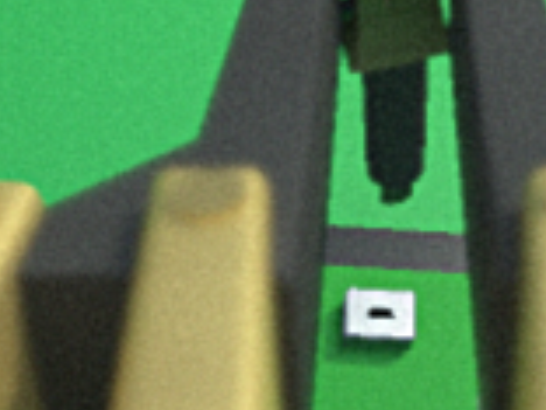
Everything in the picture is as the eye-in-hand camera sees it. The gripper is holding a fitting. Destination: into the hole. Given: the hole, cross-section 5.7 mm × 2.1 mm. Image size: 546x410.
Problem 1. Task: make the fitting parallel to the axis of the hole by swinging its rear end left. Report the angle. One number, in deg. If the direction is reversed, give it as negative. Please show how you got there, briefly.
Tip at (395, 202)
30 mm back along its center line: (395, 82)
If it were straight, that would be at (429, 85)
The difference has a component of 33.9 px left
At about 8.38 px/mm, that's 33.9 / 8.38 = 4.0 mm
Its rear end leans asin(4.0 / 30) = 8° that way, so its tip points right
=> -8
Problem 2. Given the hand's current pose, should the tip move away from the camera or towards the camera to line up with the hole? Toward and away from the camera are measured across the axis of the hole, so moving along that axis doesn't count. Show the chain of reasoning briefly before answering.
Tip at (395, 202), hole at (380, 312)
Gap along the axis ≈ 47.9 mm
Pushed straight in, it lands at (357, 332)
Its miss has a component of 25.8 px towards the camera
Scale that way ≈ 5.48 px/mm
Offset = 25.8 / 5.48 = 4.7 mm
=> Away
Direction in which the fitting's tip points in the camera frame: [0.02, 0.62, 0.79]
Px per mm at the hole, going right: 5.7
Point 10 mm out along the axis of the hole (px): (388, 289)
